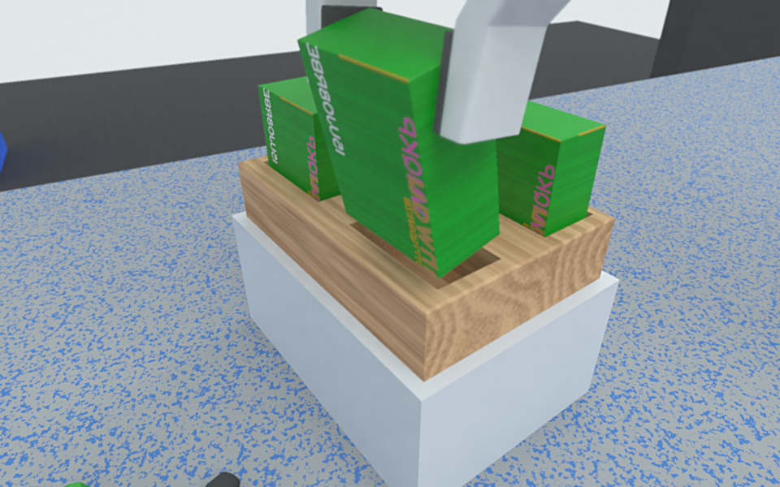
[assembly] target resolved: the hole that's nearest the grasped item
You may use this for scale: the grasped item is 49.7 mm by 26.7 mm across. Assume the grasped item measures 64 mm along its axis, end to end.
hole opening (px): [421, 240]
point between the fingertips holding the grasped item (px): [400, 104]
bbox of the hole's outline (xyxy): [348, 202, 501, 289]
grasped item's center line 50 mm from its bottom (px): [394, 88]
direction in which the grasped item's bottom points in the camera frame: [0.17, 0.74, 0.65]
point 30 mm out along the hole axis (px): [423, 167]
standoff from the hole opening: 14.8 mm
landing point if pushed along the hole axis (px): [417, 259]

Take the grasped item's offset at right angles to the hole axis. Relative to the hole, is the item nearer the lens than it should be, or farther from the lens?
Nearer

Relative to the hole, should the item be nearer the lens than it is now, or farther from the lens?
Farther

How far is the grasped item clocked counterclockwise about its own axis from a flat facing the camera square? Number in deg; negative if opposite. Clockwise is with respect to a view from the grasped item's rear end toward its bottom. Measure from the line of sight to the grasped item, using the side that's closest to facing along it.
35

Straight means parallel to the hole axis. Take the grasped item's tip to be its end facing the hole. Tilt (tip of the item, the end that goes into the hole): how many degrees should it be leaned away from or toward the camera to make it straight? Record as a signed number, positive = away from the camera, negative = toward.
-10°

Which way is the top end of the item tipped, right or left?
It's tipped left.

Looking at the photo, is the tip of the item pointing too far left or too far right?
It's pointing too far right.
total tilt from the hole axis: 13°
